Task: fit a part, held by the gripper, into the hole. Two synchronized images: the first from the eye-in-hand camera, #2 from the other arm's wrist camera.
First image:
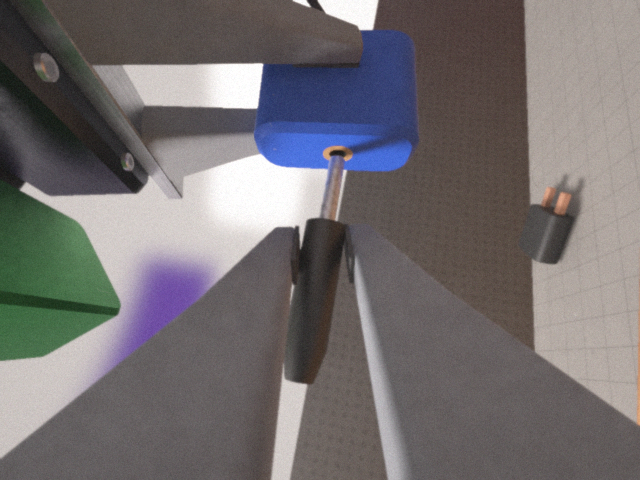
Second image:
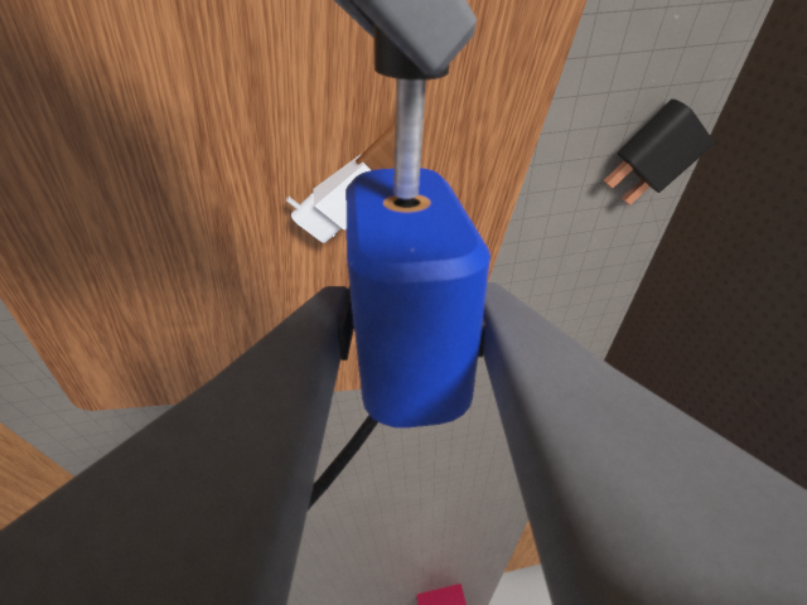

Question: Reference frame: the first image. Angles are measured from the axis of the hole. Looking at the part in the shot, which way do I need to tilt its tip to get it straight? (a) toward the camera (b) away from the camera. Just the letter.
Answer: b
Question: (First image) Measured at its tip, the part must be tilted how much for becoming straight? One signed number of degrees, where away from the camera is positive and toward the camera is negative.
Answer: +2°
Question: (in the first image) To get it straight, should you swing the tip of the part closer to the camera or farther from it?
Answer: farther
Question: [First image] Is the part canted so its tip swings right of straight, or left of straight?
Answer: Right
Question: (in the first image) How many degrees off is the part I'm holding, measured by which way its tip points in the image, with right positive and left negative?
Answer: 7°
